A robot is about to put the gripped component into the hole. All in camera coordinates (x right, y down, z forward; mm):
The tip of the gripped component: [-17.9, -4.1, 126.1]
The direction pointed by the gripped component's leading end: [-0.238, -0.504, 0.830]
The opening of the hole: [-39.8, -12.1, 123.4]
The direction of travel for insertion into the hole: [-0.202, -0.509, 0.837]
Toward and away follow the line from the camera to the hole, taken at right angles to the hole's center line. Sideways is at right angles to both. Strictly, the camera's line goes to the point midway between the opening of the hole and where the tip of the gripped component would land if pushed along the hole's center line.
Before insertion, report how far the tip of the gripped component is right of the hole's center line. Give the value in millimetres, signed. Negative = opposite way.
22
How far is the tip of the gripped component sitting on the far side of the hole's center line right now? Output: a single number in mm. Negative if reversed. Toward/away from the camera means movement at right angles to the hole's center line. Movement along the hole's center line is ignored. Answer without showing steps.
6
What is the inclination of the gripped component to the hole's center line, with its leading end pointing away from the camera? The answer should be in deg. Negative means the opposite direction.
0.2
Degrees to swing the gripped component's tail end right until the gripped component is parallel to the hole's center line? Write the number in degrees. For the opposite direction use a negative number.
-2.1
